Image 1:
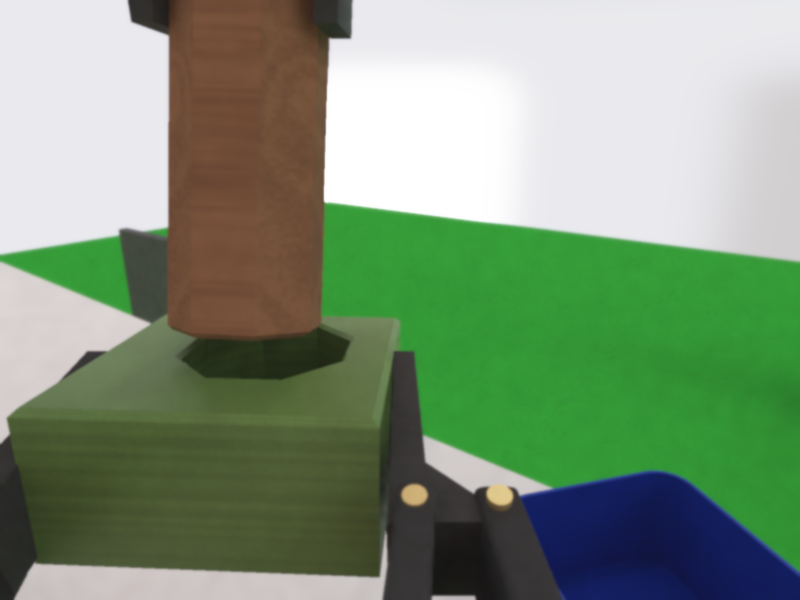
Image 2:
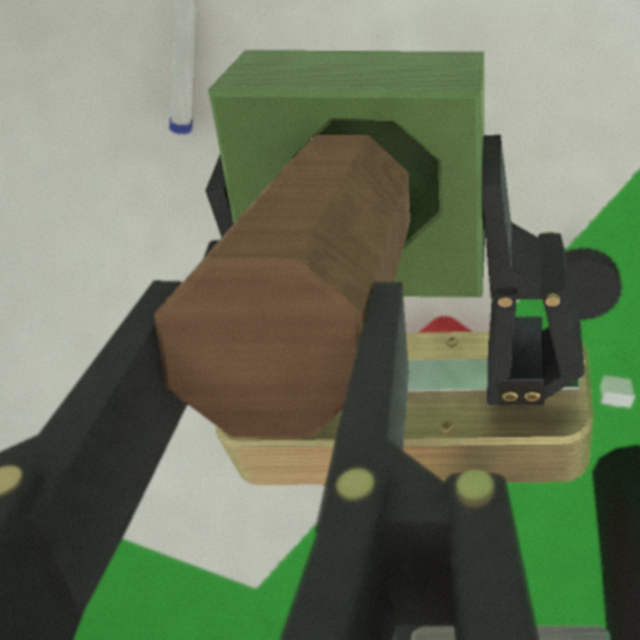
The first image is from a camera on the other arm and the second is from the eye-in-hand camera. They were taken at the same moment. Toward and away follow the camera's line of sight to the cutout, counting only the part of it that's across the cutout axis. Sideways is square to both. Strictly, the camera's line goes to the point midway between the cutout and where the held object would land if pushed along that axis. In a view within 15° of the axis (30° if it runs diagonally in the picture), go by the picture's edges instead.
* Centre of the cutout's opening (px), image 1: [269, 346]
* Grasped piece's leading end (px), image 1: [247, 329]
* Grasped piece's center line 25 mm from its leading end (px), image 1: [249, 228]
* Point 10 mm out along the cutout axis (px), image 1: [267, 308]
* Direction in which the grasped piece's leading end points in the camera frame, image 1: [-0.04, 1.00, 0.09]
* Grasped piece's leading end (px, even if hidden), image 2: [346, 195]
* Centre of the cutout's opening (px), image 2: [368, 187]
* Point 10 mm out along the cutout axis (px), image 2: [362, 204]
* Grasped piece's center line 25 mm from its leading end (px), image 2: [329, 227]
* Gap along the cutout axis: 5 mm
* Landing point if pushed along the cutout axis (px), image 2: [349, 188]
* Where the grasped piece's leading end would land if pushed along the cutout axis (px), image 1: [248, 346]

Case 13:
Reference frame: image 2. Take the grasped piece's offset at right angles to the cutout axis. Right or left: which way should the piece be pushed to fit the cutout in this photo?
It should be pushed to the right.

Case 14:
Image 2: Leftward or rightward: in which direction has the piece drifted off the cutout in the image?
Leftward

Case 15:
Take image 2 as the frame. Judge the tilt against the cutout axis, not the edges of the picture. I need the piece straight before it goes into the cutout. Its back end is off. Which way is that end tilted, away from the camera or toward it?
Toward the camera.

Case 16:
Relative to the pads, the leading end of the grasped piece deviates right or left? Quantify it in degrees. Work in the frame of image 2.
1° left

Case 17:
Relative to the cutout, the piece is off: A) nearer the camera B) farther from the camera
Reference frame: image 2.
B

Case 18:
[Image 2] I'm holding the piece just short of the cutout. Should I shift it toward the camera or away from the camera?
I should shift it toward the camera.

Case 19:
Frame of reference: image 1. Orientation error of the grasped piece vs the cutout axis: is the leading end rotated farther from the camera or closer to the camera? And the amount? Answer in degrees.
9° closer

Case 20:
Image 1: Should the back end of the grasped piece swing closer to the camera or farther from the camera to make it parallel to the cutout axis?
Closer

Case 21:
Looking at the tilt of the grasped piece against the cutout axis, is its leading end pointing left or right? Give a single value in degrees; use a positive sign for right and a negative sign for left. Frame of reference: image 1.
-5

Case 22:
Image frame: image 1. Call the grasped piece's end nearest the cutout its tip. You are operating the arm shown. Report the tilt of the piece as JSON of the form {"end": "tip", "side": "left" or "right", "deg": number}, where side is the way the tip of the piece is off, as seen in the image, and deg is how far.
{"end": "tip", "side": "left", "deg": 5}
